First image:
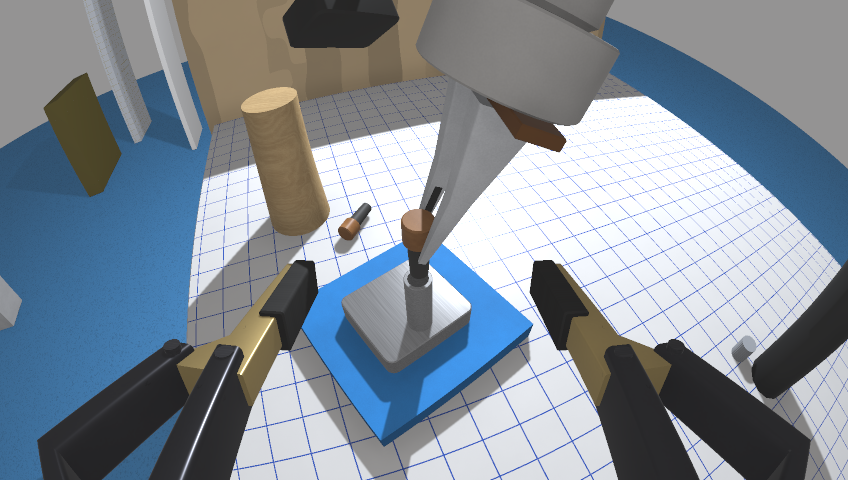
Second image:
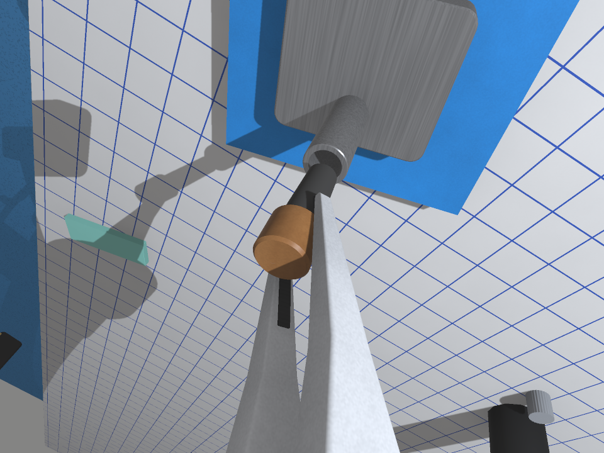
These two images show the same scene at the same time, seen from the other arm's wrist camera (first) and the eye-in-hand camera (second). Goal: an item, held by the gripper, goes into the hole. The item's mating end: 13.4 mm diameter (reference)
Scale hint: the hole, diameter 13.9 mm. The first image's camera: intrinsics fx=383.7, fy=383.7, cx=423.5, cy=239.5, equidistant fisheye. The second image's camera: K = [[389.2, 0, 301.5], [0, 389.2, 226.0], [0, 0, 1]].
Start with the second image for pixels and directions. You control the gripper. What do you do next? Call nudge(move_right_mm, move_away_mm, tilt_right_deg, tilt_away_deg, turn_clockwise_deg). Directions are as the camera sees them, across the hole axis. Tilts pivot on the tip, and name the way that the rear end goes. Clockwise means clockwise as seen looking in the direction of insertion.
nudge(-0.9, -0.4, 1, -3, 0)
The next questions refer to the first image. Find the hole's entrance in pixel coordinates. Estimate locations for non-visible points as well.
[418, 278]
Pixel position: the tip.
[419, 271]
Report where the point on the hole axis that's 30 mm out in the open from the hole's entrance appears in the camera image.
[416, 246]
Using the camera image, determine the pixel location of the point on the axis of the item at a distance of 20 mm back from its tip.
[418, 251]
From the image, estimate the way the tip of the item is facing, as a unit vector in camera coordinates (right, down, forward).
[0.00, 0.66, 0.75]
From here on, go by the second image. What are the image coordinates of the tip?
[322, 176]
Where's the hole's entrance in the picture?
[324, 165]
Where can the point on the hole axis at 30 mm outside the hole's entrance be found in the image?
[303, 209]
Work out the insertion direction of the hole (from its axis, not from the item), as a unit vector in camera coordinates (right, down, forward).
[0.29, -0.62, 0.73]
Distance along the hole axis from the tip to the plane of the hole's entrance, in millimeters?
6.9 mm
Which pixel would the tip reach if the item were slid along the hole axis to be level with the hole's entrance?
[326, 167]
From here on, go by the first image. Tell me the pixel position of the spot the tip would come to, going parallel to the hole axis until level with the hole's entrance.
[419, 278]
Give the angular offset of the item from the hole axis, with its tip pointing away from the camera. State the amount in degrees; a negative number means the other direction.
3
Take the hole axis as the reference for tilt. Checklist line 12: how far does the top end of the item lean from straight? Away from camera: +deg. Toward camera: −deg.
-3°
